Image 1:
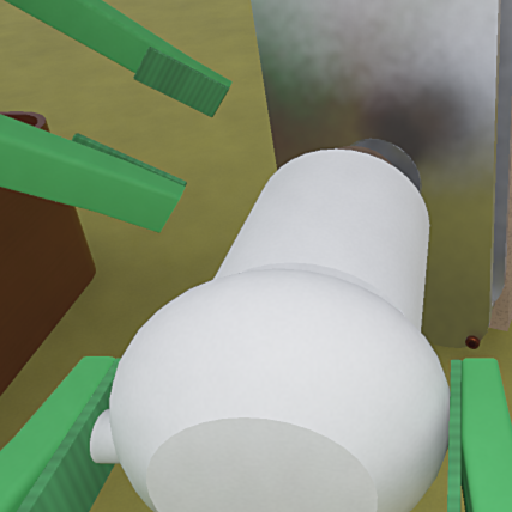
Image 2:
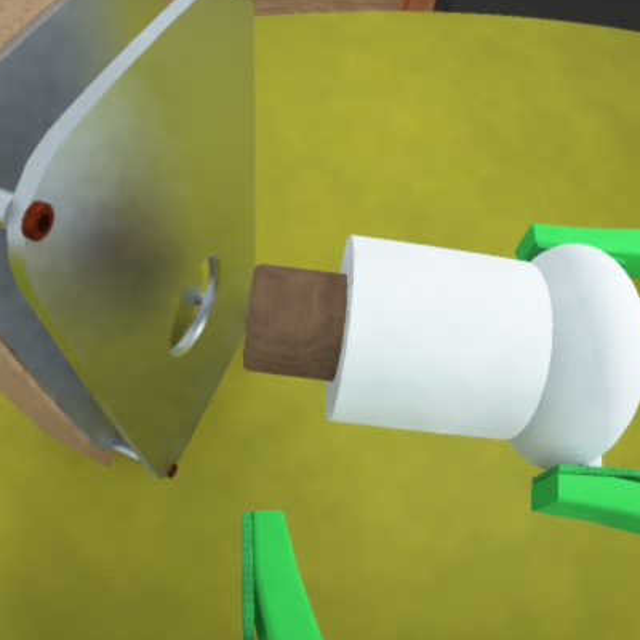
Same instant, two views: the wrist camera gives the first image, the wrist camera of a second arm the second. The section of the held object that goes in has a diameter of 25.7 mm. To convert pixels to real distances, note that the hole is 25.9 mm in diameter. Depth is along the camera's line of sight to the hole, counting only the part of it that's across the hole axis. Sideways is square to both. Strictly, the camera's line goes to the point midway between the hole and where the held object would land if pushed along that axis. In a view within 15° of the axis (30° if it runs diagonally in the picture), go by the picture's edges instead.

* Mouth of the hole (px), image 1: [379, 178]
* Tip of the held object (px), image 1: [356, 183]
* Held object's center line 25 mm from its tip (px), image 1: [341, 233]
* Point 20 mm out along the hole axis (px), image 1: [352, 211]
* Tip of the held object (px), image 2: [250, 316]
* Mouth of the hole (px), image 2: [197, 306]
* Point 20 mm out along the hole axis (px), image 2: [269, 335]
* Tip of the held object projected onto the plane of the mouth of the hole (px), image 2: [194, 294]
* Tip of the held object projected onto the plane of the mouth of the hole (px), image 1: [377, 160]
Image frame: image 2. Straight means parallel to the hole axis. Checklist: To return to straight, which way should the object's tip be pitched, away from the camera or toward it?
The tip should be pitched 8° away from the camera.
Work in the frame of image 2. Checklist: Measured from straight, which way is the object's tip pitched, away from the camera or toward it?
The tip is pitched 8° toward the camera.
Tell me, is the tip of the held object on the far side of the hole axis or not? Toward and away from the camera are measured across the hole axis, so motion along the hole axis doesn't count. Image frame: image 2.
No
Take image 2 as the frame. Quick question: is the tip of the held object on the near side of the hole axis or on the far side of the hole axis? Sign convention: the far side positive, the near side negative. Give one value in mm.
-6.0
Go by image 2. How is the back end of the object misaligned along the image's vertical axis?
Tilted up
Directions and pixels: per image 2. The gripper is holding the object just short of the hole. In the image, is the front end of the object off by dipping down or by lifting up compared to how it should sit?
down
